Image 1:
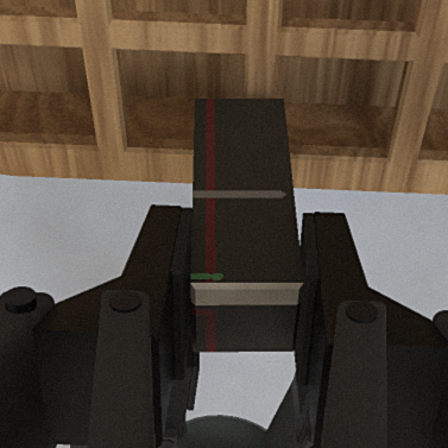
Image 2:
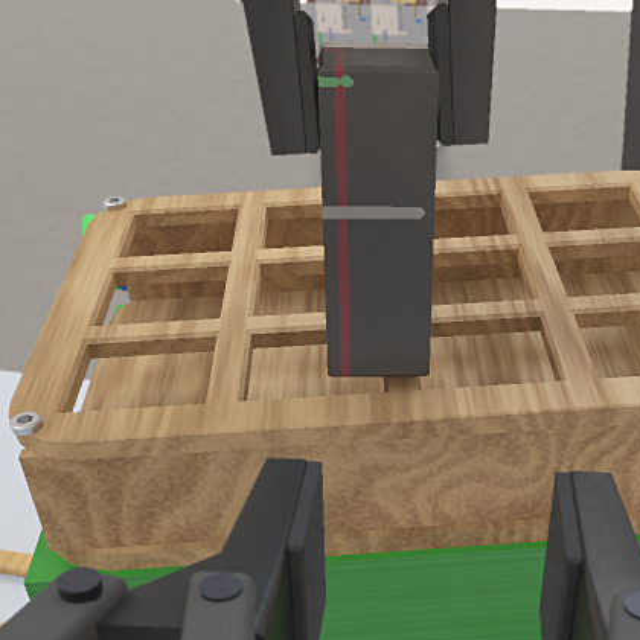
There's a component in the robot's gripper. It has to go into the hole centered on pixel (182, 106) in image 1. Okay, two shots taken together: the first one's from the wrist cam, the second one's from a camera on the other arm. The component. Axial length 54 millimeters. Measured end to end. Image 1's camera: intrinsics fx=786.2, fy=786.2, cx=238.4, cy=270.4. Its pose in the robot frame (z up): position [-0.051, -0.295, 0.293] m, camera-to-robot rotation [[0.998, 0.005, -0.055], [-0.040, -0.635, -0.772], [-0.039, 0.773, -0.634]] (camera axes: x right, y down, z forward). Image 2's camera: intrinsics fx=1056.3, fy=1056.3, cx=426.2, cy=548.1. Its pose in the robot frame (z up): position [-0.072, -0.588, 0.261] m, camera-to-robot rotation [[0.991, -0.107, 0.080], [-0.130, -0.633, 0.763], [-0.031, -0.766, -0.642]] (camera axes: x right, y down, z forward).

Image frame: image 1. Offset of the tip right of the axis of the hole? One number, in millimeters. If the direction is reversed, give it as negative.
12.7
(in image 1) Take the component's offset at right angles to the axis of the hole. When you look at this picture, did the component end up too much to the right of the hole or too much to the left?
right
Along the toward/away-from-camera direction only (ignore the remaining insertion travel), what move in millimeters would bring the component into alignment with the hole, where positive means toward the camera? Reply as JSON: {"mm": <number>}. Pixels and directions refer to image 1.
{"mm": 3.7}
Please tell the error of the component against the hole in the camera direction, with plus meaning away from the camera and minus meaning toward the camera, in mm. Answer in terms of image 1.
+3.7 mm
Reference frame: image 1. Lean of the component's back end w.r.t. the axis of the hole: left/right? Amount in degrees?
3° right
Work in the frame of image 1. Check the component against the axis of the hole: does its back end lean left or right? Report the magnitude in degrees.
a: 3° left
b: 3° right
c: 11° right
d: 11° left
b
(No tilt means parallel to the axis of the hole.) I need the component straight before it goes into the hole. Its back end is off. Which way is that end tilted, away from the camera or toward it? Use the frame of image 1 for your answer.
Toward the camera.
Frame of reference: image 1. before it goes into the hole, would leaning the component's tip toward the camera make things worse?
no
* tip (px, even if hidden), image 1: [238, 132]
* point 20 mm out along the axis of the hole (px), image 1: [174, 169]
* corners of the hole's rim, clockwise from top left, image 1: [115, 51], [245, 57], [241, 154], [126, 149]
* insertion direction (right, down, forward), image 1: [0.04, -0.77, 0.63]
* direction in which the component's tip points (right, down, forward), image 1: [-0.02, -0.73, 0.68]
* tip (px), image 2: [377, 356]
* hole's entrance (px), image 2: [314, 358]
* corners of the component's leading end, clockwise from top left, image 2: [332, 337], [419, 336], [425, 376], [331, 377]
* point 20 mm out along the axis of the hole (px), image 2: [303, 263]
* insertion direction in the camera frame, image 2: [0.03, 0.77, 0.64]
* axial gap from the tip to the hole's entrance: 2.4 mm
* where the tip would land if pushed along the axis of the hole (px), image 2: [377, 367]
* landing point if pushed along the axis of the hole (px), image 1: [238, 125]
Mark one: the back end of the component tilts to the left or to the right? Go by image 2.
right
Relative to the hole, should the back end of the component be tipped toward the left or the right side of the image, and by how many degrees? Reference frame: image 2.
Toward the left side, 4 degrees
